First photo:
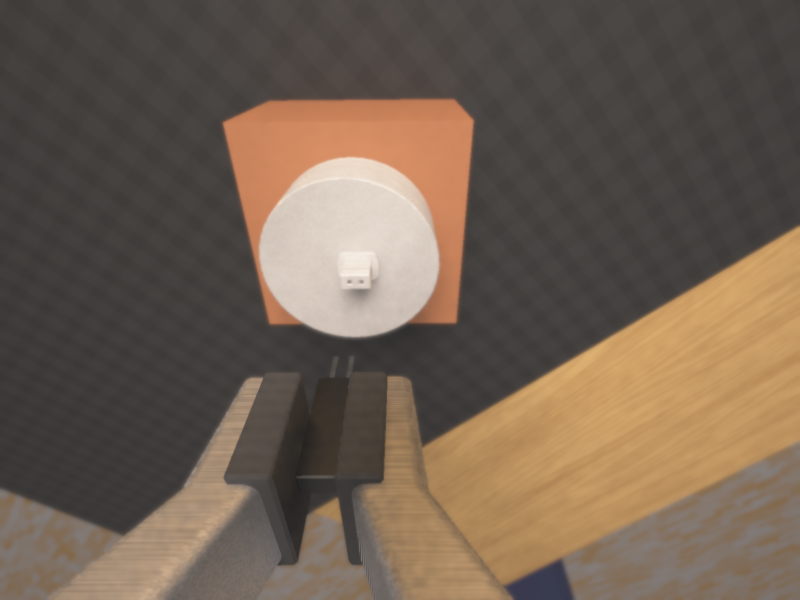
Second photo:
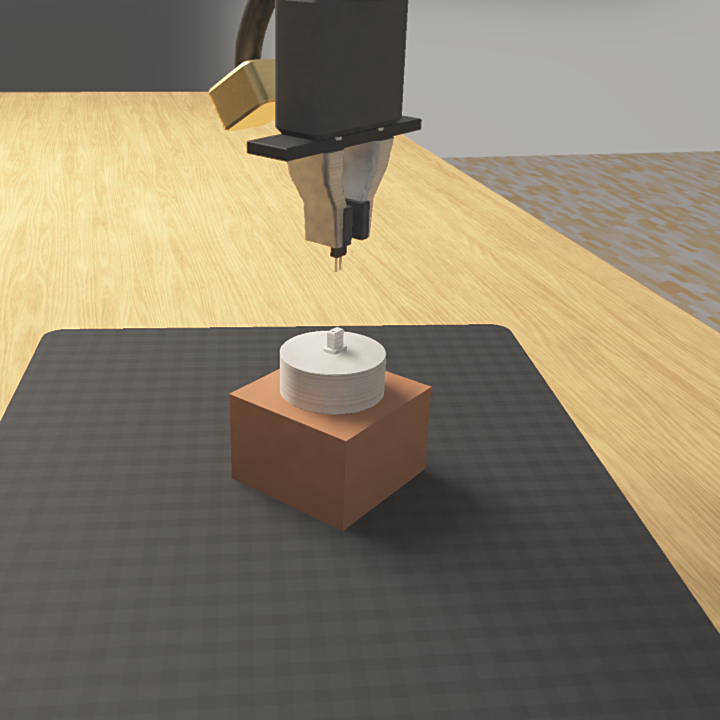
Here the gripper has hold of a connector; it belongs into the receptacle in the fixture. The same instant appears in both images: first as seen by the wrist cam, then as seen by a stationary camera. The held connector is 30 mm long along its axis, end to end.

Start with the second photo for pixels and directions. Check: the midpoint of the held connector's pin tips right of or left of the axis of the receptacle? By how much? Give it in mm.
0 mm
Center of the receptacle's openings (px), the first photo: x=355, y=282
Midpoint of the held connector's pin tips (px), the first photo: x=344, y=358
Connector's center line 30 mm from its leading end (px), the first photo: x=322, y=484
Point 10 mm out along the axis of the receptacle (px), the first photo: x=351, y=301
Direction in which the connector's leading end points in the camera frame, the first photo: [0.00, -0.55, 0.84]
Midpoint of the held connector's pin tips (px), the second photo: x=338, y=271
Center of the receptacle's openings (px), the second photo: x=335, y=330
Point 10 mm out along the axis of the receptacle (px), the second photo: x=336, y=312
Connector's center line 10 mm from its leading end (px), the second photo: x=338, y=252
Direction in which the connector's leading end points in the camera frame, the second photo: [-0.04, 0.91, 0.42]
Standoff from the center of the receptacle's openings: 33 mm
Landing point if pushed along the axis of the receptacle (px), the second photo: x=336, y=330
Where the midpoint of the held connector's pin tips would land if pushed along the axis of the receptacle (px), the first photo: x=357, y=282
